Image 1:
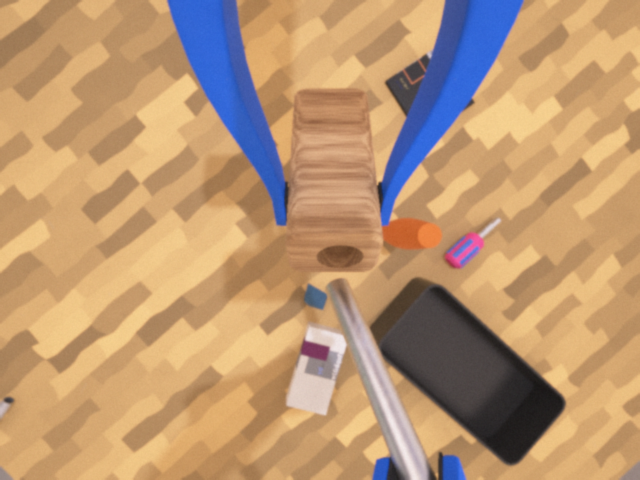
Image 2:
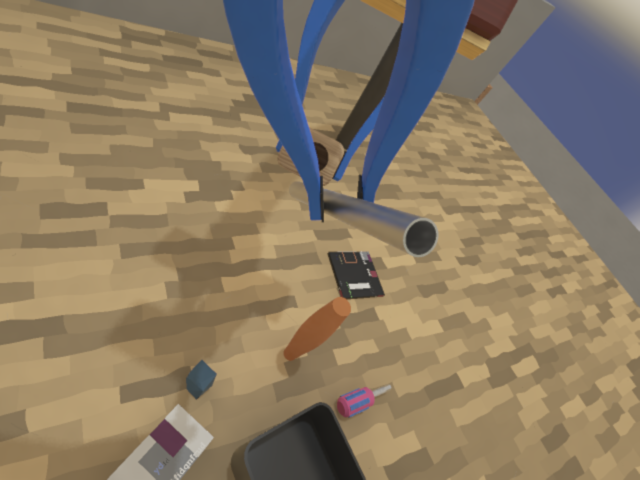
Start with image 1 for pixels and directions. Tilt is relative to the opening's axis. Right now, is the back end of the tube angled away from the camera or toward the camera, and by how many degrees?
Toward the camera, 8 degrees
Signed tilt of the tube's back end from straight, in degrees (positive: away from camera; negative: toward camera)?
-8°
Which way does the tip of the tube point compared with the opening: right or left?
Left
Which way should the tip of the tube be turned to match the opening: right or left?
Right
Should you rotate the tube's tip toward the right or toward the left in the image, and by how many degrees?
Toward the right, 19°
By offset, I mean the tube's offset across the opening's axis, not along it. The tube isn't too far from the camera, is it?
Yes, it is.
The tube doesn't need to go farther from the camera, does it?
No, it doesn't.
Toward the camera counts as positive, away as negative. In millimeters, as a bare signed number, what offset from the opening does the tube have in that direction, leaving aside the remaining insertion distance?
-21
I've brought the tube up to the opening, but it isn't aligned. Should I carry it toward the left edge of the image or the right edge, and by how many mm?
The right edge, 2 mm
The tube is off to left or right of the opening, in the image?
Left
